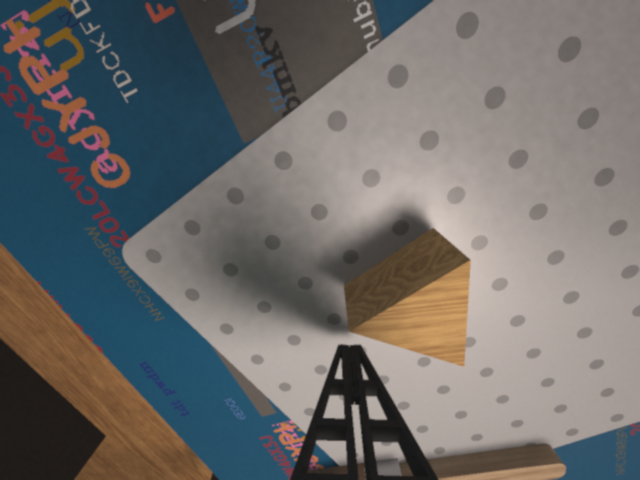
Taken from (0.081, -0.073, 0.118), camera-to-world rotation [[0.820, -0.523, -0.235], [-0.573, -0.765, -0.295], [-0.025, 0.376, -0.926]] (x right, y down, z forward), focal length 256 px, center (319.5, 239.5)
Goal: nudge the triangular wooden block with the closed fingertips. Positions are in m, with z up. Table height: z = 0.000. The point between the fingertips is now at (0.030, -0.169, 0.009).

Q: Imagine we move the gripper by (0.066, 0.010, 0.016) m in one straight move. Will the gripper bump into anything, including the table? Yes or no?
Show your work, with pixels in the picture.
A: Path of the gripper's tip: (349, 348) to (472, 295)
Height above the table: 0.009 m to 0.025 m
After 0.028 m, a finger hits the triangular wooden block at (431, 356).
Answer: Yes

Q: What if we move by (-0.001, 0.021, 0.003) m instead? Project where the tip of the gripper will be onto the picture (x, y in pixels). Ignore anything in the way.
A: (325, 327)

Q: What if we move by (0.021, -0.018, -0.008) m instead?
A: (394, 341)

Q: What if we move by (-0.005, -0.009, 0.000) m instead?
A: (350, 362)
